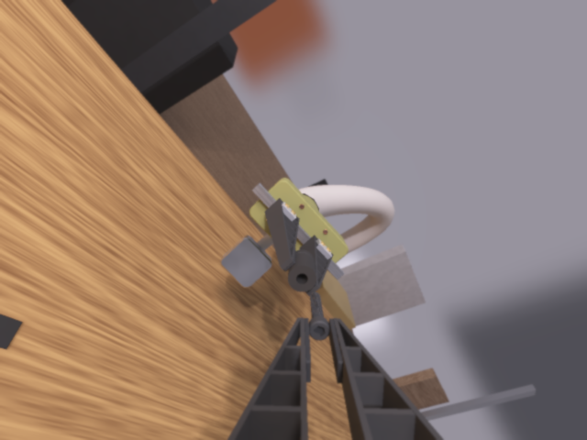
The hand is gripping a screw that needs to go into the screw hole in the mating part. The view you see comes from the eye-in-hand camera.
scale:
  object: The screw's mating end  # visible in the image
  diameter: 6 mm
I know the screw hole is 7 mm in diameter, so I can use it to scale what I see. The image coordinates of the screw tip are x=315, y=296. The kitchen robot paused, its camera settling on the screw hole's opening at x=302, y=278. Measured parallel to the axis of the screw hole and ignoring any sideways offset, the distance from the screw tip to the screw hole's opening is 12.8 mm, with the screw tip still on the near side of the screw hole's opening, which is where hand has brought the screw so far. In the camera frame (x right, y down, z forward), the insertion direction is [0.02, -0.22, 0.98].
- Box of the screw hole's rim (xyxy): [296, 273, 307, 284]
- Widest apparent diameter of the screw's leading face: 10 px
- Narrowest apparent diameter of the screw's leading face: 10 px
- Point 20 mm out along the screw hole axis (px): x=302, y=294
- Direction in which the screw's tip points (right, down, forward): [0.02, -0.15, 0.99]
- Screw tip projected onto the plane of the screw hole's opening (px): x=313, y=286
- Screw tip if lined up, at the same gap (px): x=302, y=288
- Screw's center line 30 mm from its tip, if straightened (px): x=318, y=328
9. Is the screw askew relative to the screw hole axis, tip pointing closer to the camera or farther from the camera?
Farther
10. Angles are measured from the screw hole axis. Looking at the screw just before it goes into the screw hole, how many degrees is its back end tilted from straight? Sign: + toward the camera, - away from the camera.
+4°
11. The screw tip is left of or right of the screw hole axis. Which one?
Right
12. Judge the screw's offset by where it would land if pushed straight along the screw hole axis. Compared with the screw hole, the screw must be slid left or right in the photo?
Left
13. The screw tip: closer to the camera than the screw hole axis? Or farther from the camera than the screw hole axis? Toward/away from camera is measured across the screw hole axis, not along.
Farther
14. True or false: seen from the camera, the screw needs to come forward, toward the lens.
True
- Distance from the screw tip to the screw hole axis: 9 mm
